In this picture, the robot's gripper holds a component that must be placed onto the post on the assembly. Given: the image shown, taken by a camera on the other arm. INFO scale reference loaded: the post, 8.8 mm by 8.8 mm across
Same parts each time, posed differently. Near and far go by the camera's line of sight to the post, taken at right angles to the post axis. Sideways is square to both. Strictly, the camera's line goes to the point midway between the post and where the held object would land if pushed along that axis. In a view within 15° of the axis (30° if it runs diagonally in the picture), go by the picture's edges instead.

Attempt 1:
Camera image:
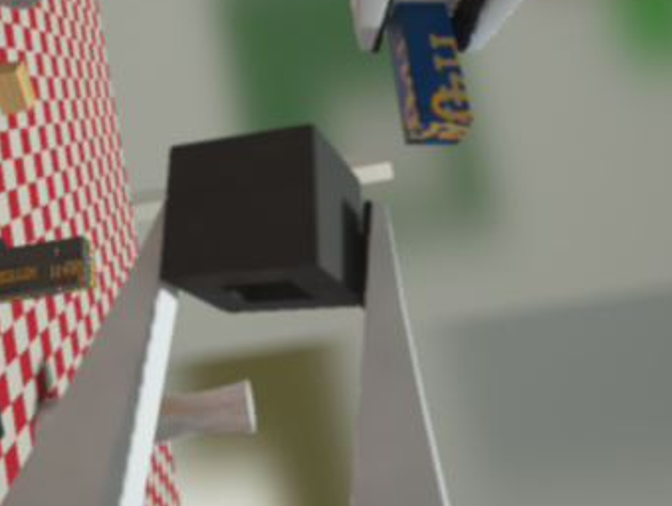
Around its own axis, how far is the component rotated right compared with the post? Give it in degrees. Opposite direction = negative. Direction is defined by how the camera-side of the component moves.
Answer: -26.6
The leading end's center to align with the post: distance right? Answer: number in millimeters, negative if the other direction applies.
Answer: 28.5
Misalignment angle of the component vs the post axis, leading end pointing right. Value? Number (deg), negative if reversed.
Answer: 2.7
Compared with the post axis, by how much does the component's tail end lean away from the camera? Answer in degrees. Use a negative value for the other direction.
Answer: -0.7
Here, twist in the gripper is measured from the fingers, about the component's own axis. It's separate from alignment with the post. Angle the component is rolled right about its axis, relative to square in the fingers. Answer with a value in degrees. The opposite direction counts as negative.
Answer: -13.2

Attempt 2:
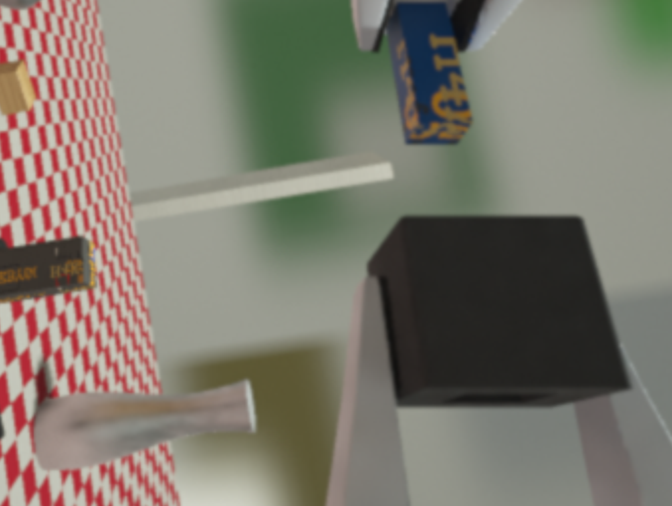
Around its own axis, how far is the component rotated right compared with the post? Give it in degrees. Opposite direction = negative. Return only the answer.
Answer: 0.0
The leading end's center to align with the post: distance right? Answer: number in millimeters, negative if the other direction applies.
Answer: -0.8
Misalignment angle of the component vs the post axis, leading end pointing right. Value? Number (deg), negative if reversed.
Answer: 0.1
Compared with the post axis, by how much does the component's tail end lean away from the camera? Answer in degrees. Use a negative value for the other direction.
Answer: 0.0
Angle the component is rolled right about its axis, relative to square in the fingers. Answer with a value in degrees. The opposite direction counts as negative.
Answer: 0.0

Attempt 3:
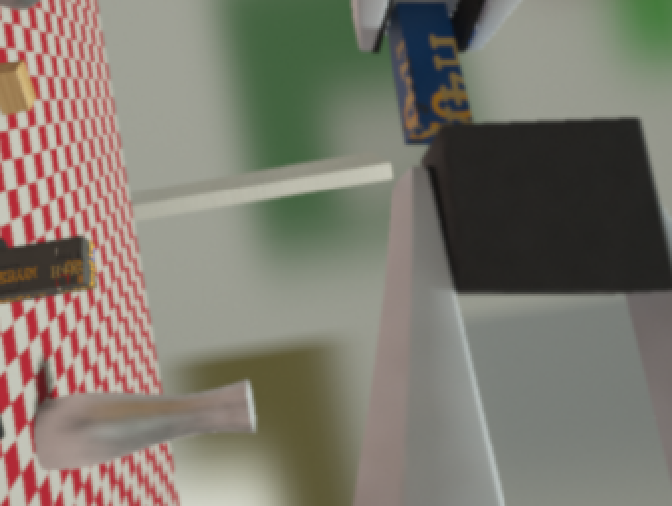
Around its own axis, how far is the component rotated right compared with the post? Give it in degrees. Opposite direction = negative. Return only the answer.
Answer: -9.6
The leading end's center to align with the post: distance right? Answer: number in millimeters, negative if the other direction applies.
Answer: -11.2
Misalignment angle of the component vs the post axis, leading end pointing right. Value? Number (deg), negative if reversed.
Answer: 4.5
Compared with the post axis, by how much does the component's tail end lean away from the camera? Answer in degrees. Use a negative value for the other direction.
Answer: 10.4
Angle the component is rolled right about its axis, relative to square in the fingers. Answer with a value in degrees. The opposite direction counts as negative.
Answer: -17.0
